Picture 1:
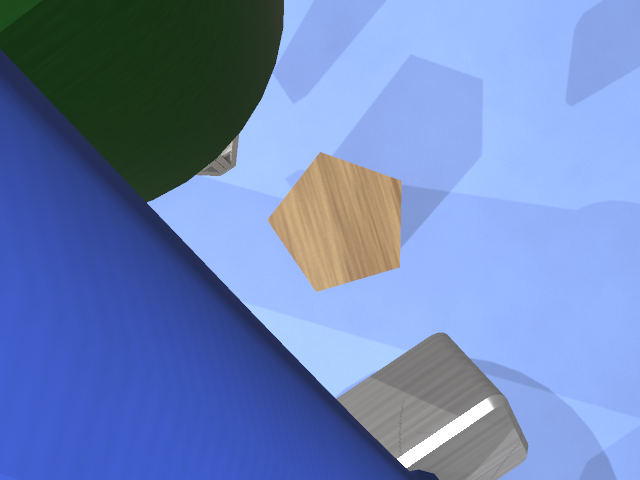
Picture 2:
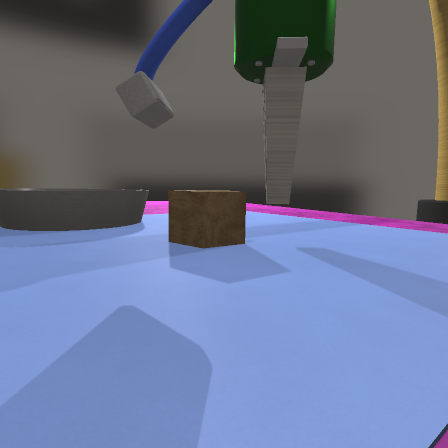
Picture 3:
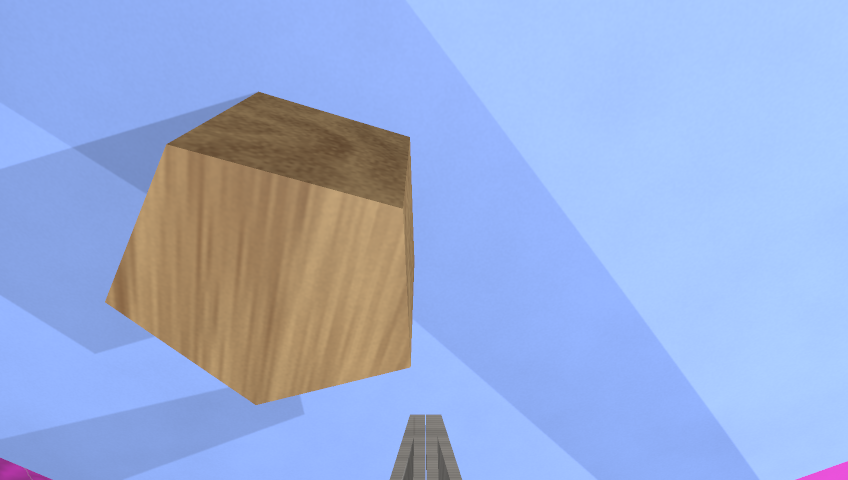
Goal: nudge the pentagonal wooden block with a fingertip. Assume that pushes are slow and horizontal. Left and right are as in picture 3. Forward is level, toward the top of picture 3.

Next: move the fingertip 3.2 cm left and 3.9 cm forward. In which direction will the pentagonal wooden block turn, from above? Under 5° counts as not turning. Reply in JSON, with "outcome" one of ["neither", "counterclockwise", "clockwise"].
{"outcome": "clockwise"}
